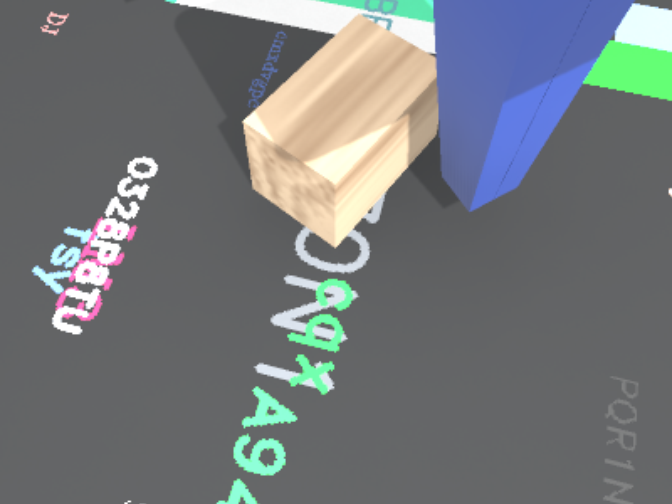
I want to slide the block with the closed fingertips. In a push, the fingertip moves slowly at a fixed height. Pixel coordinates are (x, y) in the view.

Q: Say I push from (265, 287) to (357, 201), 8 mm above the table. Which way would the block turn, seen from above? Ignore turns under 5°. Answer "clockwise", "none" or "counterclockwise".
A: counterclockwise
